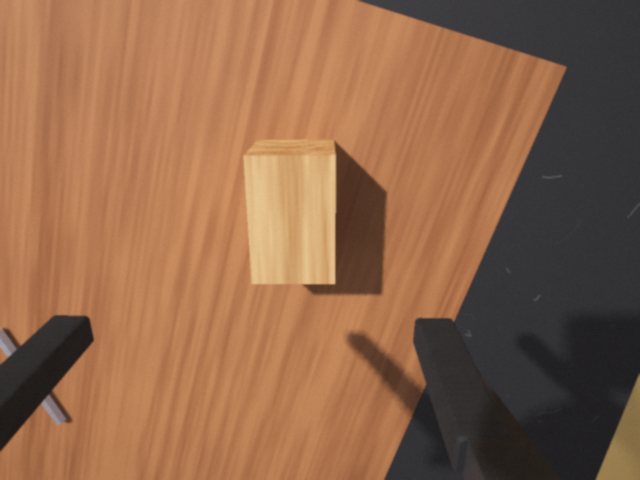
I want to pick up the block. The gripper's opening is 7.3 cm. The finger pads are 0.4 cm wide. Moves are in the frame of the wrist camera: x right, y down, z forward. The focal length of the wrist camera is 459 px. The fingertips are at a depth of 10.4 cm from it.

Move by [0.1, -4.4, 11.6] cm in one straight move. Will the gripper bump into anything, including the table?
Yes

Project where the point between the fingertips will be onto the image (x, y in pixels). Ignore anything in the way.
[290, 191]

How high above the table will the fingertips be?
-0.8 cm
